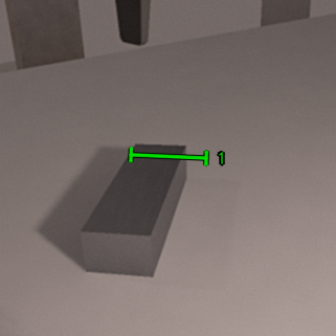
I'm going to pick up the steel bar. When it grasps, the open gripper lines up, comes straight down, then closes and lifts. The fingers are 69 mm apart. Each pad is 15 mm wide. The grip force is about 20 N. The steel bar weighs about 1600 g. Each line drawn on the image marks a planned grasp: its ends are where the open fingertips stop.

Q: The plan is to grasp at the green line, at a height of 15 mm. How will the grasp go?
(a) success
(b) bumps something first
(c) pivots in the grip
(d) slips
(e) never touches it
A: e
